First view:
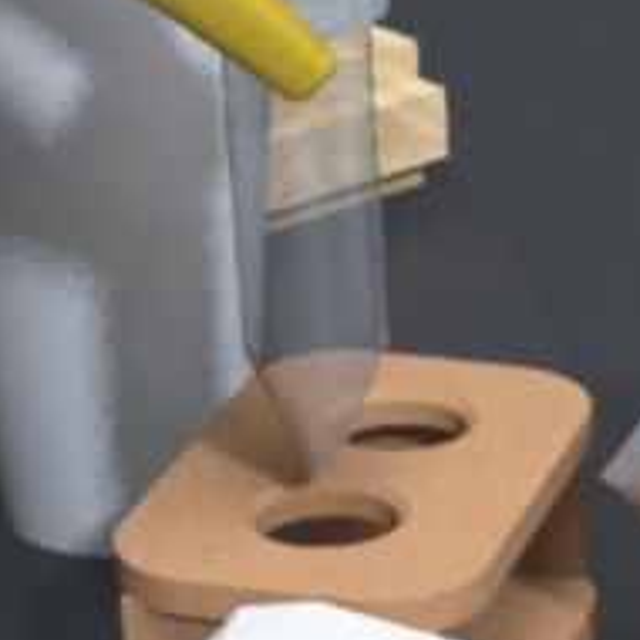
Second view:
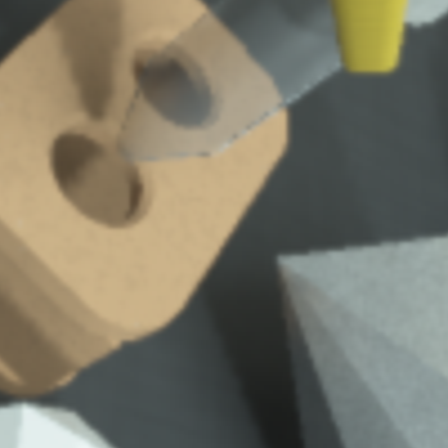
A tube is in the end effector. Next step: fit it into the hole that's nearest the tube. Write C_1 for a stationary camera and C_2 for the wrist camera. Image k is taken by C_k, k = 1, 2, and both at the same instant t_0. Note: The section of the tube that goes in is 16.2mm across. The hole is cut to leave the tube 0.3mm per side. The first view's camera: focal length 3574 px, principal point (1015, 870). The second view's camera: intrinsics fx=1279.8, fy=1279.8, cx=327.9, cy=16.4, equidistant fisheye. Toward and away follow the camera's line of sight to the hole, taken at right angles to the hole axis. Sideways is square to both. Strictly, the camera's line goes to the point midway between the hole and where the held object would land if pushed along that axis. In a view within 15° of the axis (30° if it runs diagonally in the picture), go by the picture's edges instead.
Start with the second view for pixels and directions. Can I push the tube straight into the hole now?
Yes. It's lined up and straight, so slide it straight in.
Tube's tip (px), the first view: (322, 459)
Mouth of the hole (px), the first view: (326, 511)
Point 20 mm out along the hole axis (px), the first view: (316, 353)
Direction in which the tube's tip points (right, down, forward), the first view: [-0.04, 0.85, 0.52]
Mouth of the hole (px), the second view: (102, 169)
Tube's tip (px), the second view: (127, 150)
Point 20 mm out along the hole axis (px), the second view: (182, 107)
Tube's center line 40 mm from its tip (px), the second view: (308, 11)
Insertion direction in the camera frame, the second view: [-0.67, 0.51, 0.54]
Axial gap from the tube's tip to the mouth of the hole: 6.8 mm
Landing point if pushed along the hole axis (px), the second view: (101, 170)
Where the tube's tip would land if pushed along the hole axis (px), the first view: (325, 512)
